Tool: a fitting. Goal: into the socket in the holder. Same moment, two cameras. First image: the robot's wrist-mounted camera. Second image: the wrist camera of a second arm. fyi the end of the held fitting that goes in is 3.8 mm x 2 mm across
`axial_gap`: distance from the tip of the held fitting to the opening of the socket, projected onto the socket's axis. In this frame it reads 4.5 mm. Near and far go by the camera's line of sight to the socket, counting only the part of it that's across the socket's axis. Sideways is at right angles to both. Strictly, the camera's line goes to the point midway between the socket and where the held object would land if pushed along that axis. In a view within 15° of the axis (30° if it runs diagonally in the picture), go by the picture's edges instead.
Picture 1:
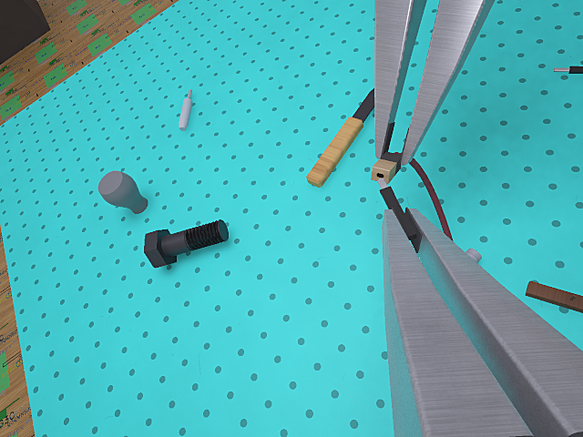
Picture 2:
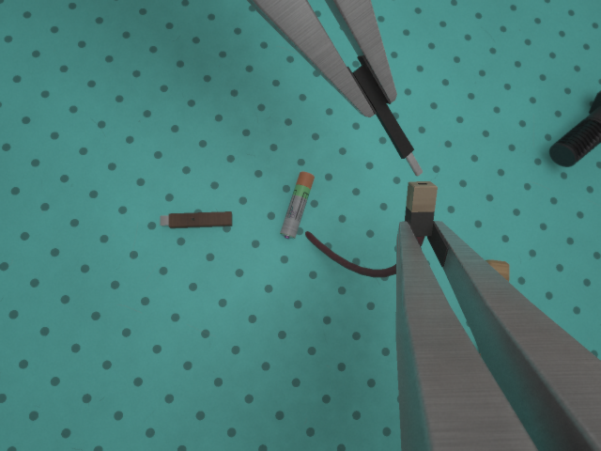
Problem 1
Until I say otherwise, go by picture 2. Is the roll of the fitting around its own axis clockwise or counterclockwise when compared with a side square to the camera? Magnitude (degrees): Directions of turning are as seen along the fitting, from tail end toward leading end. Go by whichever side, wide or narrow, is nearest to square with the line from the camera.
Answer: Can't tell exactly from this view: probably between 15.0° clockwise and 37.0° counterclockwise. A closer look or another angle would help.
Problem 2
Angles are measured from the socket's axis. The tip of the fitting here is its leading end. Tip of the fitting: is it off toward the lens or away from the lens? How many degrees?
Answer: Away from the lens, 12.3°
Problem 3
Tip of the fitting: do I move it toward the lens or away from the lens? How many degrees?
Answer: Toward the lens, 12.3°
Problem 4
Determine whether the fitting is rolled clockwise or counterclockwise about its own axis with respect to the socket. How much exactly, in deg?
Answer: Can't tell exactly from this view: probably between 7.0° clockwise and 32.0° counterclockwise. A closer look or another angle would help.
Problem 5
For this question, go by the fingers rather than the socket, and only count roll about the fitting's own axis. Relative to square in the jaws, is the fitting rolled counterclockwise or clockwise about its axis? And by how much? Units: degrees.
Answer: Can't tell exactly from this view: somewhere between 15.0° counterclockwise and 55.0° counterclockwise. I'd look again from closer, or from another side.
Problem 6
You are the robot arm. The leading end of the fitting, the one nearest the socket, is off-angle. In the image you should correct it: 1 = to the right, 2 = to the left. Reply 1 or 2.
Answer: 2
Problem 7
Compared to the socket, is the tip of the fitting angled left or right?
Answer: Right.
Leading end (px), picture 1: (380, 179)
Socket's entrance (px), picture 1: (380, 175)
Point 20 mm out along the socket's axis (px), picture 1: (367, 190)
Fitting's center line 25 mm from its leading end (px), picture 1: (392, 204)
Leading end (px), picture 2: (419, 174)
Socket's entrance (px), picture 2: (422, 183)
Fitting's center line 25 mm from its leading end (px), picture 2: (391, 127)
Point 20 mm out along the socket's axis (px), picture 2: (427, 138)
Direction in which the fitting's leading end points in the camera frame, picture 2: [0.57, 0.76, 0.33]
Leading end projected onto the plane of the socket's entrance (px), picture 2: (418, 183)
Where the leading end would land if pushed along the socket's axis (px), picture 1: (383, 176)
